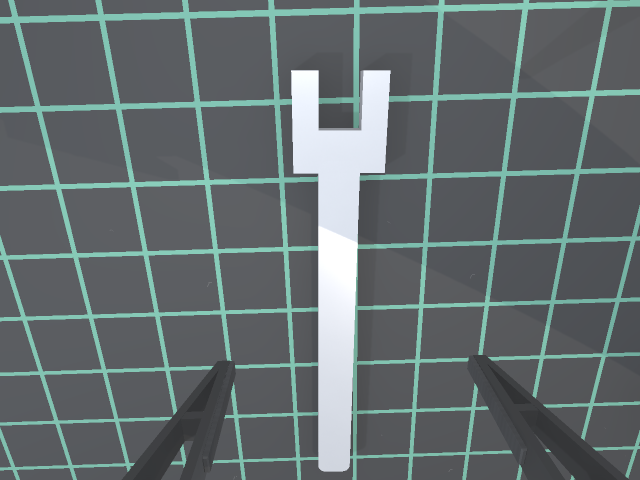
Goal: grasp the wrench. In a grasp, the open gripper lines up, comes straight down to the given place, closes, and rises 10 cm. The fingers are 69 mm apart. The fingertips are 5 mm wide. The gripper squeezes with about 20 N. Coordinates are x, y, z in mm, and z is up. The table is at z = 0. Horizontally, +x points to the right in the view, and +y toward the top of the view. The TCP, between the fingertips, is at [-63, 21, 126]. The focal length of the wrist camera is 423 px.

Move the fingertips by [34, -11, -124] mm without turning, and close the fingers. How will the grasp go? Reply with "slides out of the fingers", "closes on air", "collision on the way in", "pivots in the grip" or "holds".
collision on the way in

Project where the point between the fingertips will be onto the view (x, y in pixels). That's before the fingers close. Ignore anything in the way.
[391, 245]
